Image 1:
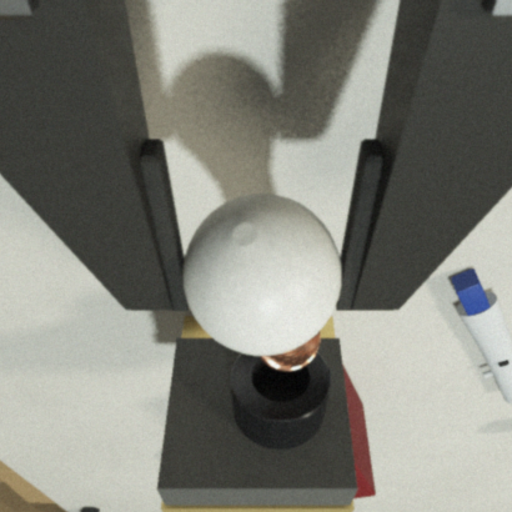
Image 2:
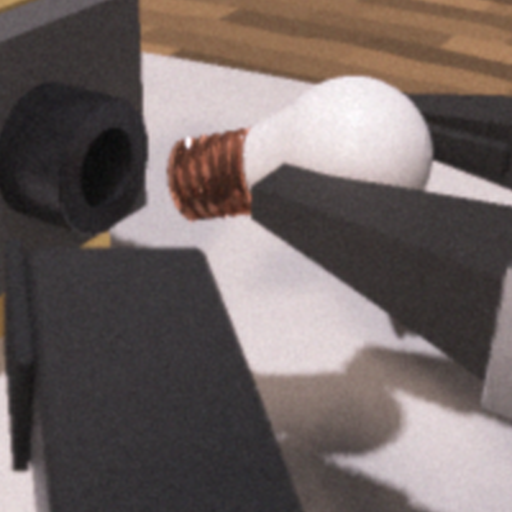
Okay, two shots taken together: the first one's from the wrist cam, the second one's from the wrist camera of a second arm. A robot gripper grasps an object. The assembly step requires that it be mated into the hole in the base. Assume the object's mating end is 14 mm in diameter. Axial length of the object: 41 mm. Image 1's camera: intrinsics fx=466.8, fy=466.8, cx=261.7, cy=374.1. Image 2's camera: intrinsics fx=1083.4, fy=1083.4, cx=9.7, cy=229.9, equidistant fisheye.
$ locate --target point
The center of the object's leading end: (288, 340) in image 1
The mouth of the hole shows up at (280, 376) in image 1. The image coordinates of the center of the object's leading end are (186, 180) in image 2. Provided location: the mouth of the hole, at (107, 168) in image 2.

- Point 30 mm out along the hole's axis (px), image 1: (285, 290)
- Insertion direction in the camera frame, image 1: [0.00, 0.56, 0.83]
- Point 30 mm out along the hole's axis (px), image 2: (254, 212)
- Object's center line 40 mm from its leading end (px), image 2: (421, 146)
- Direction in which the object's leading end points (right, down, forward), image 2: [-0.78, 0.10, 0.62]
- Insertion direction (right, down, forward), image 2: [-0.72, -0.27, 0.64]
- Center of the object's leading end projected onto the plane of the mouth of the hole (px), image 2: (103, 155)
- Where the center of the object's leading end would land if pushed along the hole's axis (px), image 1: (284, 385)
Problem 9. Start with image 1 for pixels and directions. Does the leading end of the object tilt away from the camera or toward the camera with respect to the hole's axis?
Away
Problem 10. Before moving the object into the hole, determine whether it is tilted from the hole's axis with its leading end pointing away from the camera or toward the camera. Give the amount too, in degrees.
Away, 19°
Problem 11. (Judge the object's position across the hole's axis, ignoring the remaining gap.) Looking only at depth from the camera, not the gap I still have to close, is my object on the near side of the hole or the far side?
It's on the near side.
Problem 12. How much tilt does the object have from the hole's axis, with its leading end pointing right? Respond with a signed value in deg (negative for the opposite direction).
9
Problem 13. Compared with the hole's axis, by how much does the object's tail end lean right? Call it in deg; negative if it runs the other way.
-9
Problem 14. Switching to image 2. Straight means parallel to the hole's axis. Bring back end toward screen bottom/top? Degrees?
Toward screen bottom, 21°
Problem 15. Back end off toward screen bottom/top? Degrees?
Toward screen top, 21°
